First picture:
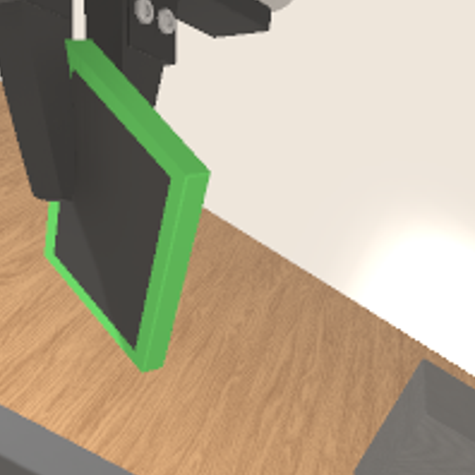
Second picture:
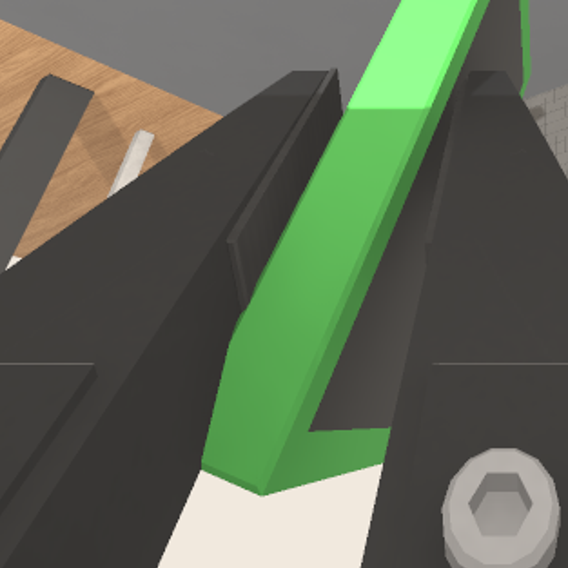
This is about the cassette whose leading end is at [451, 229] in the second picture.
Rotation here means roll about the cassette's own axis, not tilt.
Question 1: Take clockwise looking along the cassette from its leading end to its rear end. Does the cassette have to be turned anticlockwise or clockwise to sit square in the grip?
Clockwise

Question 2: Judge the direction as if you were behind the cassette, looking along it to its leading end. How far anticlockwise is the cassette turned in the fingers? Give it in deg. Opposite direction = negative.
-17

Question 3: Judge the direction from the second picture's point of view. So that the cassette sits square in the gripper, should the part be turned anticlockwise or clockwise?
Anticlockwise
